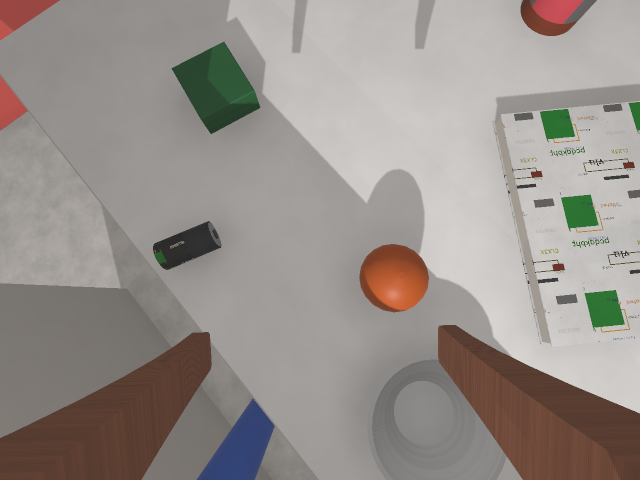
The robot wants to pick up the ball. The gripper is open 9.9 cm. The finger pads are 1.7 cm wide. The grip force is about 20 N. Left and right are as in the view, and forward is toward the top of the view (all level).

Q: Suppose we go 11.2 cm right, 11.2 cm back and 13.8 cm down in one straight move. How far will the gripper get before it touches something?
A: About 16.3 cm
